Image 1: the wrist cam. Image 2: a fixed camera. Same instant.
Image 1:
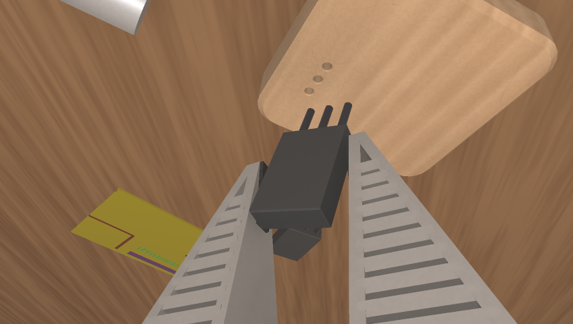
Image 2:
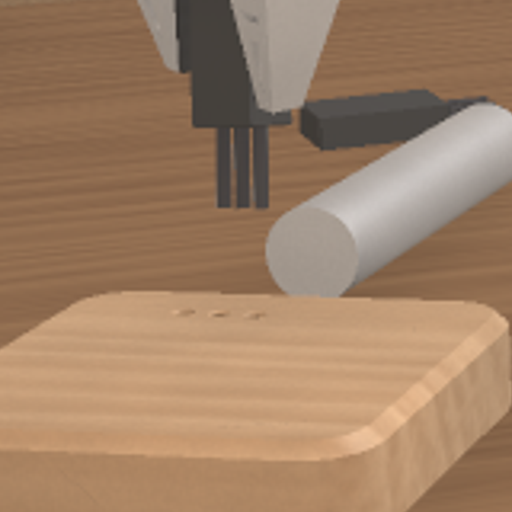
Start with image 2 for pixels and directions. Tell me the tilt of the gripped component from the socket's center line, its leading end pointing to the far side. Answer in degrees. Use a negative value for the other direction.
-11
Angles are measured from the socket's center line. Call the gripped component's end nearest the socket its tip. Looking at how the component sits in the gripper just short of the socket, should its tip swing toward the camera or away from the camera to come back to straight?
Its tip should swing 11° away from the camera.
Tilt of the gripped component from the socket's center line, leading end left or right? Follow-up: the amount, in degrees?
2 degrees left
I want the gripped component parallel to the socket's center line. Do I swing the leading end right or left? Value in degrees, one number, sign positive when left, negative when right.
-2
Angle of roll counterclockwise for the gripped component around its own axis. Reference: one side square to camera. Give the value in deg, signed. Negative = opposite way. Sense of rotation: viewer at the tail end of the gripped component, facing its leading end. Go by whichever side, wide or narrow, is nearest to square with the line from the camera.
28
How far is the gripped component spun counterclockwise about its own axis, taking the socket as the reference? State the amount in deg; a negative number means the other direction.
-39
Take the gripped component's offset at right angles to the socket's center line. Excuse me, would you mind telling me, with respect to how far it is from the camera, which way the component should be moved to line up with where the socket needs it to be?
Farther from the camera
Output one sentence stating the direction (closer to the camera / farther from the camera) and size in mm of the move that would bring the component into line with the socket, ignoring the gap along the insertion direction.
Move it 3.3 mm farther from the camera.
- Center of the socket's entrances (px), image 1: (317, 79)
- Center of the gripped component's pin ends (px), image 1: (329, 108)
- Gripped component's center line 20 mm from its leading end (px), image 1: (308, 165)
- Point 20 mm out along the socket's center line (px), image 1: (313, 131)
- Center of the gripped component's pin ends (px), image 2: (242, 208)
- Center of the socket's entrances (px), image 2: (219, 313)
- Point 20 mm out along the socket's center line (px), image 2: (212, 167)
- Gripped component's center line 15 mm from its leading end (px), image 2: (240, 95)
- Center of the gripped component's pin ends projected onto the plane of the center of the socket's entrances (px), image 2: (248, 317)
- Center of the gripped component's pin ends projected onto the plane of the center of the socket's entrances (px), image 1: (331, 70)
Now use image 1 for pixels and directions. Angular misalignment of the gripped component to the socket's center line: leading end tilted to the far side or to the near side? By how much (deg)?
2 degrees to the far side
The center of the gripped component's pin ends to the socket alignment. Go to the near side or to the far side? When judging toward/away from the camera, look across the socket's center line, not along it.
Far side
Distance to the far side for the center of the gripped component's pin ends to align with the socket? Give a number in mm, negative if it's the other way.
3.5
